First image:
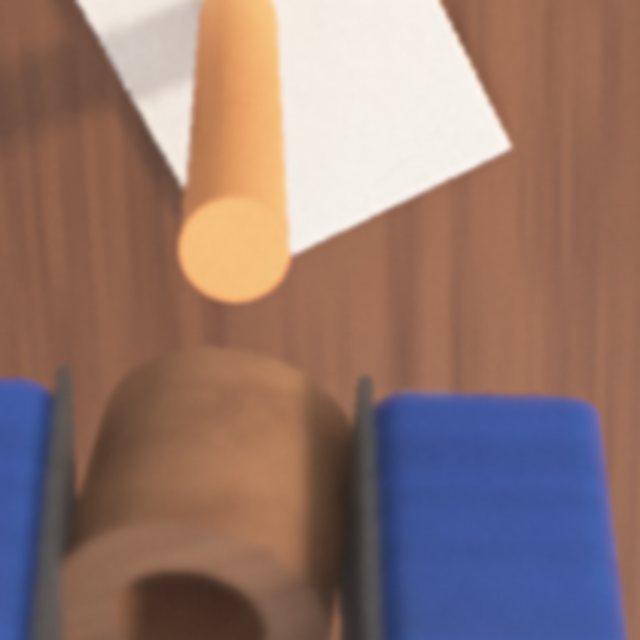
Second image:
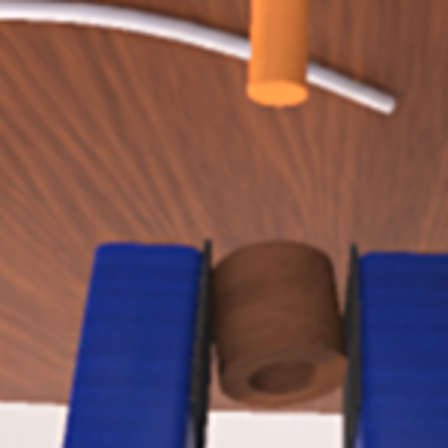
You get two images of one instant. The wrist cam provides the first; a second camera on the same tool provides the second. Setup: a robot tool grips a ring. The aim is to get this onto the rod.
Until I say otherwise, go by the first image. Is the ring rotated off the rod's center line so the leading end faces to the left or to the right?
Right
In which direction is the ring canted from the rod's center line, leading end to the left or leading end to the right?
Right
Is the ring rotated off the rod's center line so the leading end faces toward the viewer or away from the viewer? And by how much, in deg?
19 deg toward
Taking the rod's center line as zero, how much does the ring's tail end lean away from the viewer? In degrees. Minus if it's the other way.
19
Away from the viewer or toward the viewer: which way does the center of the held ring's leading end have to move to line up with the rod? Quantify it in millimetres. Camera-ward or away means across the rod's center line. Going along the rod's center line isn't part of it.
2.7 mm toward
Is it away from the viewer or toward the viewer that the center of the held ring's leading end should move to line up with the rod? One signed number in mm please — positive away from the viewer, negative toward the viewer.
-2.7
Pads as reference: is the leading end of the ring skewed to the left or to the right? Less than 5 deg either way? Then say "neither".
Right
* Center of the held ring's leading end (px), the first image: (230, 441)
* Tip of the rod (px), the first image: (235, 249)
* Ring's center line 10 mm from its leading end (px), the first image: (202, 564)
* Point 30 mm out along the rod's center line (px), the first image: (232, 434)
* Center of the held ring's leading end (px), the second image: (271, 274)
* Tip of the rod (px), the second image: (277, 93)
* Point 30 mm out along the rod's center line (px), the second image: (269, 315)
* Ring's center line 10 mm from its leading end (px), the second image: (280, 345)
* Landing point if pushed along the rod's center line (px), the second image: (278, 85)
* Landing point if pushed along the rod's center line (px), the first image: (232, 285)
